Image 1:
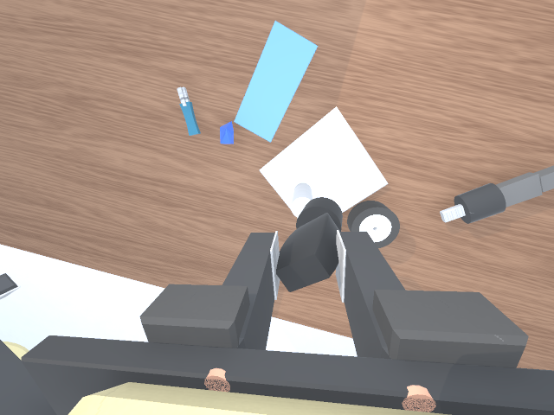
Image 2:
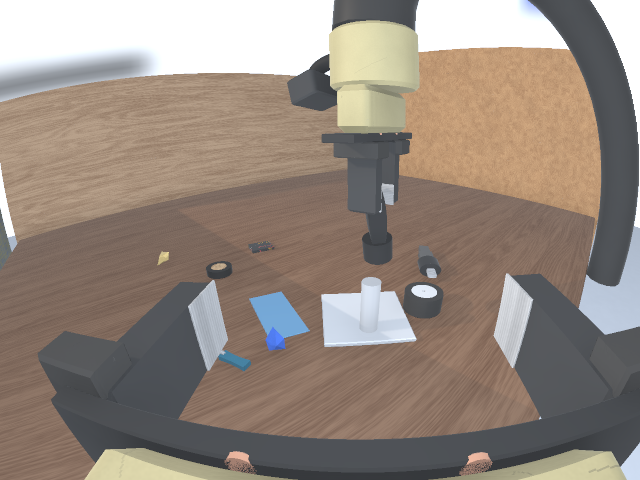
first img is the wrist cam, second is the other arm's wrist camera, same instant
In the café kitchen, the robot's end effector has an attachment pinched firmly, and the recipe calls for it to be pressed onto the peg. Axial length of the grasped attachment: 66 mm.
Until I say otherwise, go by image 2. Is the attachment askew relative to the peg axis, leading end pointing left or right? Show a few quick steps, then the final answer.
Leading end at (378, 256)
30 mm back along its center line: (376, 227)
If it were straight, that would be at (379, 225)
The difference has a component of 3.0 px left
At about 1.14 px/mm, that's 3.0 / 1.14 = 2.6 mm
Its back end leans asin(2.6 / 30) = 5° that way, so its leading end points right
Answer: right
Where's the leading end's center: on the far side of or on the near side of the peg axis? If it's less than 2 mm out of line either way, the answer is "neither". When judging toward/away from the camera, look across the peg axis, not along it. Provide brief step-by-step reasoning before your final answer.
Image 2: leading end at (378, 256), peg at (371, 281)
Image 1: leading end at (322, 215), peg at (302, 208)
Let g be the gap along the axis, d the offset away from image 2's camera, and s the offset to the right in image 2
s ≈ 4.7 mm
In image 2 it looks 23.1 mm out along the axis: 0.88 g + 0.47 d = 23.1
In image 1 it looks 13.5 mm across the axis (right is positive): 0.9 d + 0.43 s = 13.5
Solving: g = 19.4 mm, d = 12.8 mm
Answer: far side
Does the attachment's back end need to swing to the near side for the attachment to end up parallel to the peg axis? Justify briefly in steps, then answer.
If it were straight, the attachment would be seen about 67° from end-on
It's seen about 56° from end-on
Its back end leans 67 - 56 = 11° to the near side, so its leading end points to the far side
Answer: no
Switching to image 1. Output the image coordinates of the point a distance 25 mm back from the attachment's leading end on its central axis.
(316, 231)
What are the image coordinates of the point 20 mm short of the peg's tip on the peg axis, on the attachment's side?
(302, 217)
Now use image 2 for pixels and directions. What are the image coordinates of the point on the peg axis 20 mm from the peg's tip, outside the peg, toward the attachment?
(372, 261)
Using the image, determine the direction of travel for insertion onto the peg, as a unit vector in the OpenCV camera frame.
[0.03, 0.93, 0.36]
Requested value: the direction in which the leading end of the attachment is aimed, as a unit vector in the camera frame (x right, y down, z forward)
[0.15, 0.85, 0.51]
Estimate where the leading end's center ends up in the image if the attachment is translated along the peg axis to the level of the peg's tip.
(376, 275)
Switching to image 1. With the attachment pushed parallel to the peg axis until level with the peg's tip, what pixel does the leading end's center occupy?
(320, 206)
